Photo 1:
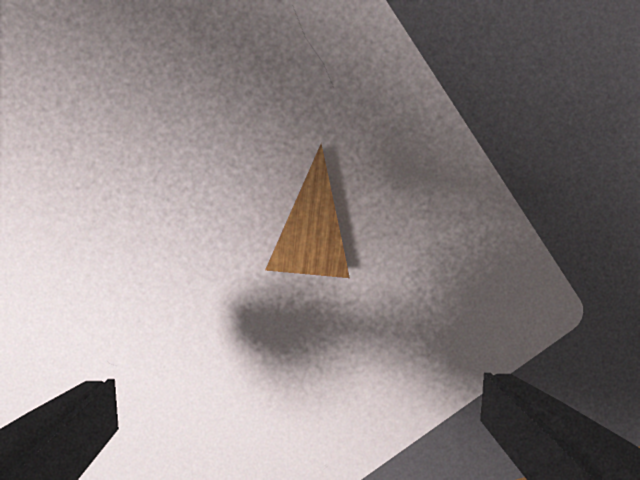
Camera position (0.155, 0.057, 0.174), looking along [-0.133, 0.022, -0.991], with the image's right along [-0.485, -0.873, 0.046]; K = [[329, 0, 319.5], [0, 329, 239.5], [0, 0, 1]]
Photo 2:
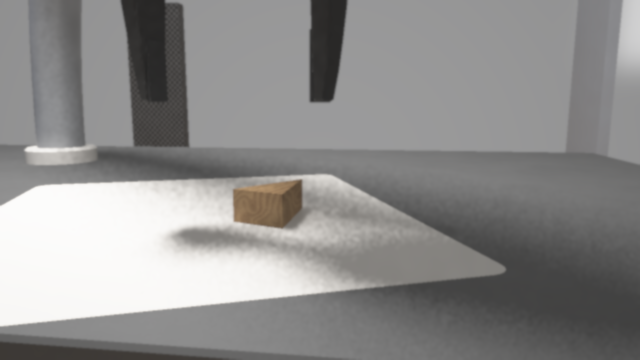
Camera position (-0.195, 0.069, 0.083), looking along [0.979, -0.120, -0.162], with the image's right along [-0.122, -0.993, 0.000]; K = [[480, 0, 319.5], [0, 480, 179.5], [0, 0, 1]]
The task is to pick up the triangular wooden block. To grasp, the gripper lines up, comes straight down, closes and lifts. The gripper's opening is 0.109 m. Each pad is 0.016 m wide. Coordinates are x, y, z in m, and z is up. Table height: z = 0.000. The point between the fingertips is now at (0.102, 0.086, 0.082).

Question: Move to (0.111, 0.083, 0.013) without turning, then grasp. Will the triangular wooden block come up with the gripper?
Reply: No.

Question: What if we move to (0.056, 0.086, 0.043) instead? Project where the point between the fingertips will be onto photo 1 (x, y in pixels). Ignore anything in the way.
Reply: (356, 430)

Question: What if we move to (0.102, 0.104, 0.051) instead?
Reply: (266, 373)

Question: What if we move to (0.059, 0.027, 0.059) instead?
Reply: (493, 380)
